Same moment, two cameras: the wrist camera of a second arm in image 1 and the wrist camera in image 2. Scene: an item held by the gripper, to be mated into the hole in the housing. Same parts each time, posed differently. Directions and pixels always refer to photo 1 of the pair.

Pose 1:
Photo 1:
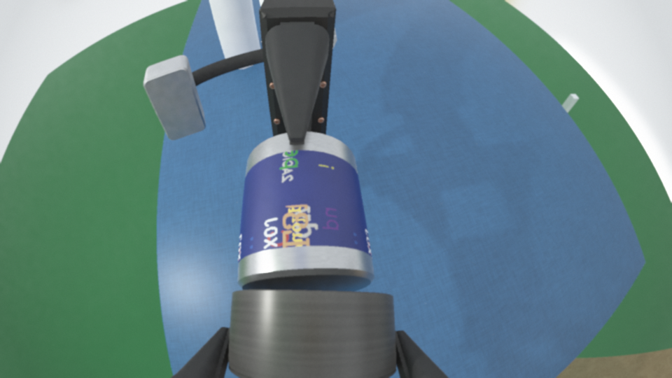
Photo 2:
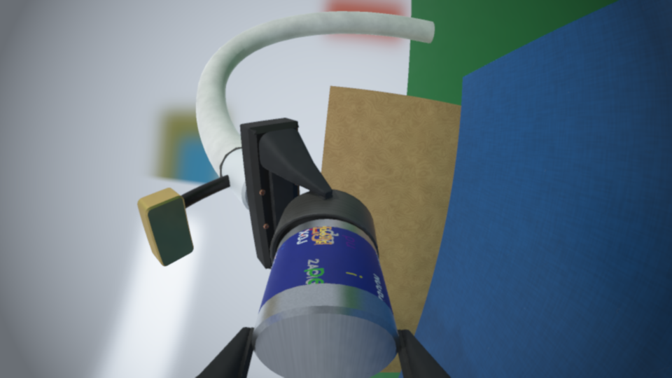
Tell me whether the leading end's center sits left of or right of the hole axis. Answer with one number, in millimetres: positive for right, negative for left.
-2.8
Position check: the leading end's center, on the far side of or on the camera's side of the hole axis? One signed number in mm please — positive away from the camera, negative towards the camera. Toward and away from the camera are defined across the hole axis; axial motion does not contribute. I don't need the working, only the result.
2.2
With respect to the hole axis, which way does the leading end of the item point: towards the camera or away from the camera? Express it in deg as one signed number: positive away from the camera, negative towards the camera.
-3.1
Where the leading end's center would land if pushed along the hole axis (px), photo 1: (306, 299)

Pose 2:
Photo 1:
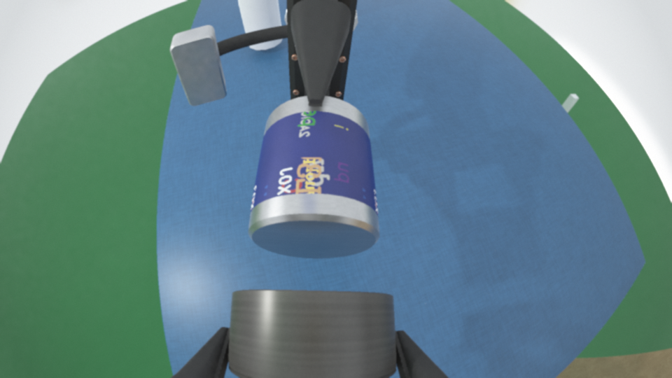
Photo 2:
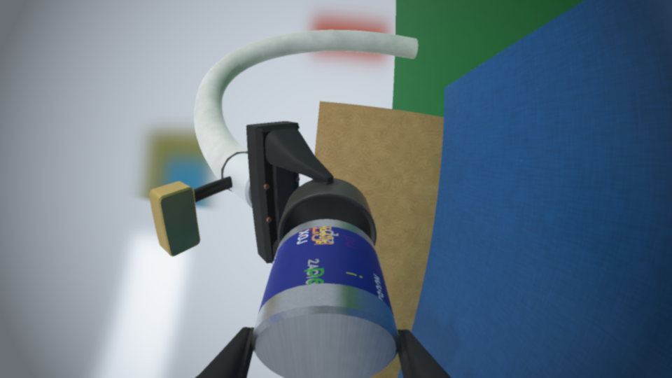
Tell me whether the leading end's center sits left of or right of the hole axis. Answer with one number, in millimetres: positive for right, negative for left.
0.0
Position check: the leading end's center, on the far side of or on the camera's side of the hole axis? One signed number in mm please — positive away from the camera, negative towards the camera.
0.0
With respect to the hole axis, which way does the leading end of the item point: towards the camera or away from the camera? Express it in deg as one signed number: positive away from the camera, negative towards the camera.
0.0
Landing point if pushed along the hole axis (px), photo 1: (312, 299)

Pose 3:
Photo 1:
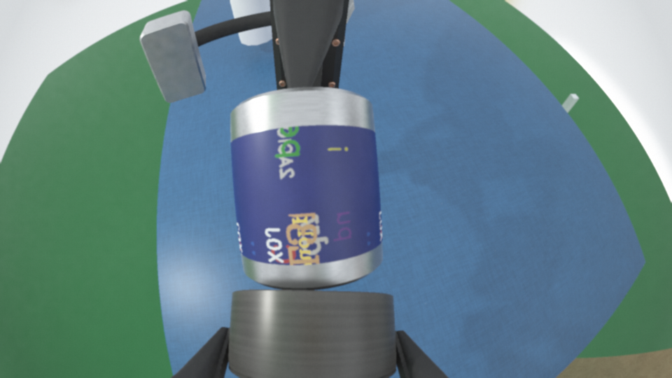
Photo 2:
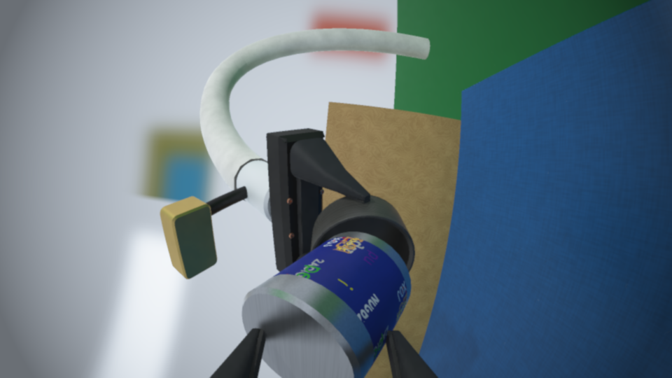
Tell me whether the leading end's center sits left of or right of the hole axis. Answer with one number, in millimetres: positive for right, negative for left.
0.0
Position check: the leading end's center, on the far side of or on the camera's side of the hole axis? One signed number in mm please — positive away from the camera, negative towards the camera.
-2.6
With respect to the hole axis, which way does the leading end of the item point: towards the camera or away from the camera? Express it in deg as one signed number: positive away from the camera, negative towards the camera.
31.6
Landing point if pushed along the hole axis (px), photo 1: (312, 299)

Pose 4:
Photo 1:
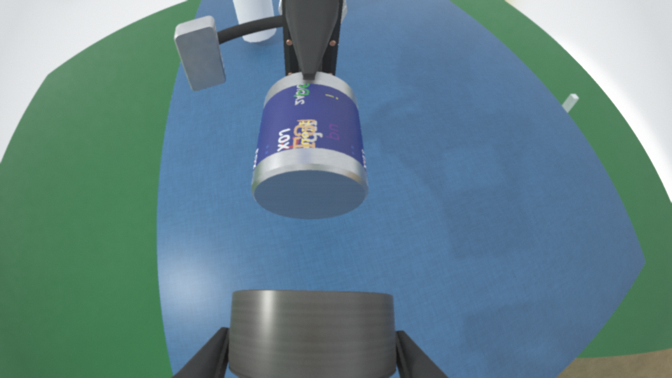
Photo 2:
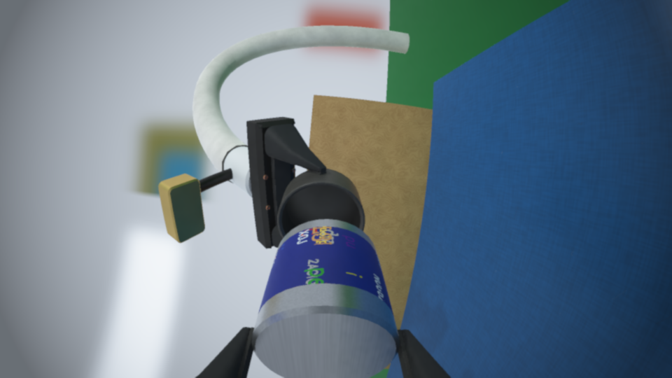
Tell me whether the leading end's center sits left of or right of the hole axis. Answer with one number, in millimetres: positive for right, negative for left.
-2.7
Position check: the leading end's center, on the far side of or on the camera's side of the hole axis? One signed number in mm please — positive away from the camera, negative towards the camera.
3.8
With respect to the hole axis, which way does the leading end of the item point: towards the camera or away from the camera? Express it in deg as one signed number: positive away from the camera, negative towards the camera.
1.3
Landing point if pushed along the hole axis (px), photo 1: (306, 300)

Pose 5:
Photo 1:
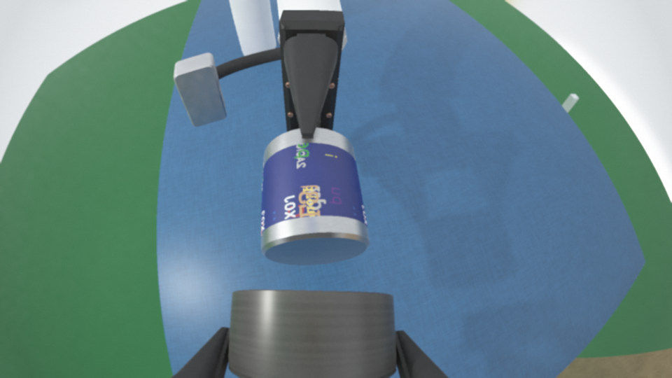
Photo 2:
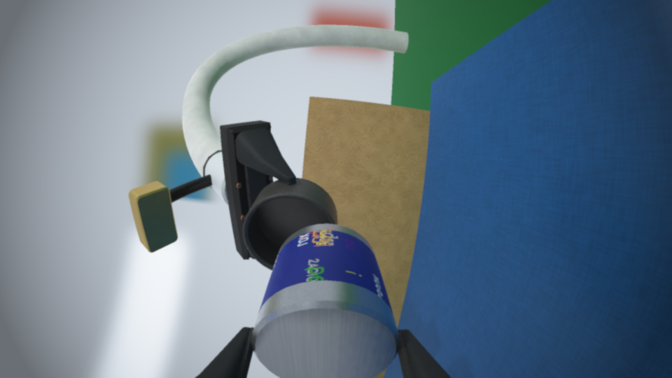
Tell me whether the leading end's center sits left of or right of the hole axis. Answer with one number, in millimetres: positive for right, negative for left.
1.4
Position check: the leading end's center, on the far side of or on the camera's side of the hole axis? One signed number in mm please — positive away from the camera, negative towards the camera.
27.3
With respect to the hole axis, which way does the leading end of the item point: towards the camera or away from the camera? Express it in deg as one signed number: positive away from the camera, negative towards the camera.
0.0
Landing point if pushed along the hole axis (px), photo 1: (315, 303)
